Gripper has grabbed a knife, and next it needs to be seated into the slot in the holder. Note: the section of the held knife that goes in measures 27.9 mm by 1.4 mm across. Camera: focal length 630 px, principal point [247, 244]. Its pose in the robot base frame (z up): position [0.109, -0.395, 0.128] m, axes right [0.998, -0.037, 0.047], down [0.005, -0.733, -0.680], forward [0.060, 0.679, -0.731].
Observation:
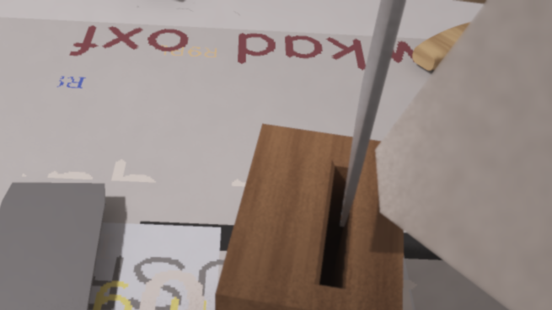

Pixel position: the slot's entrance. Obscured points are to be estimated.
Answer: [340, 218]
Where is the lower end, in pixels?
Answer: [350, 170]
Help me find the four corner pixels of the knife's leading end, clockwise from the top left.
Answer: [355, 122], [358, 123], [344, 224], [340, 224]
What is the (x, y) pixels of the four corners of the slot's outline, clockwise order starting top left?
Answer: [335, 162], [357, 165], [346, 286], [319, 281]
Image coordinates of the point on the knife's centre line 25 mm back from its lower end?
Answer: [380, 43]
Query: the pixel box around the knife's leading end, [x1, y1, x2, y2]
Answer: [340, 122, 358, 224]
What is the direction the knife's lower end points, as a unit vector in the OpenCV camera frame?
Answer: [-0.04, 0.62, 0.78]
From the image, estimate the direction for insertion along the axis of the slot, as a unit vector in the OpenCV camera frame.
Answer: [-0.05, 0.68, 0.73]
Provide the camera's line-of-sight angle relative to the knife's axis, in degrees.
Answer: 46°
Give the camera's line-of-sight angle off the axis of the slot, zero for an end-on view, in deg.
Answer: 46°
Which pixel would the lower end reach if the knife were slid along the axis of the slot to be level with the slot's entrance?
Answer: [342, 206]
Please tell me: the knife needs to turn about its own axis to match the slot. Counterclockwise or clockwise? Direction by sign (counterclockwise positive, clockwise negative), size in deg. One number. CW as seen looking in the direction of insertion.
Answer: 1
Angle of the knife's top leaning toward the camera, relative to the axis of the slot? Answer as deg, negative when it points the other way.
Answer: 5
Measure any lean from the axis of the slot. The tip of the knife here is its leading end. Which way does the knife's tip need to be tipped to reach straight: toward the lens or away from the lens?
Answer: Toward the lens, by 5°.
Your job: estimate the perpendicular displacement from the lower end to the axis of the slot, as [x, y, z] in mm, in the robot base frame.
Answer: [-0.8, -3.0, 0.0]
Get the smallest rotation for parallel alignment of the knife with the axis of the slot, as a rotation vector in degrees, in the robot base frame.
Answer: [-5, 0, 0]
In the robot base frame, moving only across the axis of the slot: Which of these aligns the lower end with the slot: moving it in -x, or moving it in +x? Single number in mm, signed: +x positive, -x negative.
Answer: -1
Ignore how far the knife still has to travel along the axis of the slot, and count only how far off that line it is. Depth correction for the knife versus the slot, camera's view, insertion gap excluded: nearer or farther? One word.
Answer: nearer
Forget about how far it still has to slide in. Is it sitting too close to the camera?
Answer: No
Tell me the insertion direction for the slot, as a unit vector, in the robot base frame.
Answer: [0.00, 0.00, -1.00]
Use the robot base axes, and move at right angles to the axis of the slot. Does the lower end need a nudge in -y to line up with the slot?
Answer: Yes
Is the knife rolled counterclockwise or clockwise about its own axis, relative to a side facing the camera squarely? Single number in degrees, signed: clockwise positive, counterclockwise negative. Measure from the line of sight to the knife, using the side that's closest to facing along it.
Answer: -4
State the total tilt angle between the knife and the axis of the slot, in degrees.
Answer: 5°
